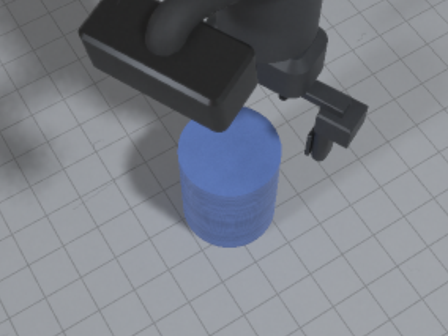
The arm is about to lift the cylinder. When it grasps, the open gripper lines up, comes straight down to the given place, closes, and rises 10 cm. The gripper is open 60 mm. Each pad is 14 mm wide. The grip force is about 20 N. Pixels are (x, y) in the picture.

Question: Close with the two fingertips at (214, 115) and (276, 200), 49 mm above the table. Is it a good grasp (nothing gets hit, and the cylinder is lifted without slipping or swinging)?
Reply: Yes.
